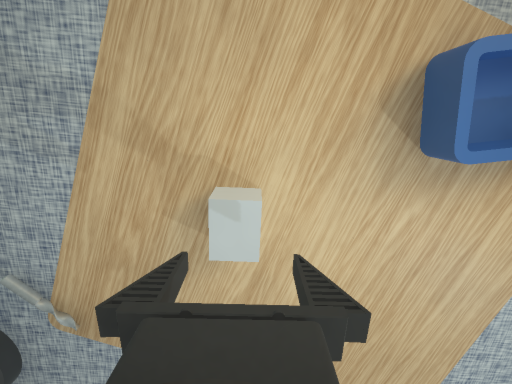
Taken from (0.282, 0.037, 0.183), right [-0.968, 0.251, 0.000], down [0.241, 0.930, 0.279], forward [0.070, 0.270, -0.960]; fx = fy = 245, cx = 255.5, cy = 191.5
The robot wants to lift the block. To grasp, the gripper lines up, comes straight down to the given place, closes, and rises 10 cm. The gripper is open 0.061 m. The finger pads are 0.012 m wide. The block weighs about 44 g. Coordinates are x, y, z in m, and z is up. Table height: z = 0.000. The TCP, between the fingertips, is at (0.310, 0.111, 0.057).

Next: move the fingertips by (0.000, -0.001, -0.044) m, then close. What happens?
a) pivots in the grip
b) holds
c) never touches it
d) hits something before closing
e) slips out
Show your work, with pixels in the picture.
Open fingertips: (202, 227) and (283, 229)
Their height above the table: 0.013 m
Way in: clear.
The fingers overlap it by 0.018 m from their tips.
Width at the pads: 0.035 m
Once gripped, the pads press on it head-on.
Weight: about 44 g
Center of mass: (236, 222), 0.005 m horizontally from the middle of where it's gripped
The pads can hold that.
Answer: b

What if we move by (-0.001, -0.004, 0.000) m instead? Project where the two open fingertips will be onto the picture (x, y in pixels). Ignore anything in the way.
(187, 254) and (292, 257)

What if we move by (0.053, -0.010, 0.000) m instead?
(96, 266) and (200, 268)

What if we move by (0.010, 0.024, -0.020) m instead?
(193, 277) and (282, 279)

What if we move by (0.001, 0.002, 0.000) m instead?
(188, 264) and (292, 266)

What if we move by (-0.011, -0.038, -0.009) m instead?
(189, 190) and (296, 193)

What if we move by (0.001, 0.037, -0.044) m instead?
(216, 270) and (293, 272)

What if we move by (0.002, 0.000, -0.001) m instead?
(186, 259) and (290, 262)
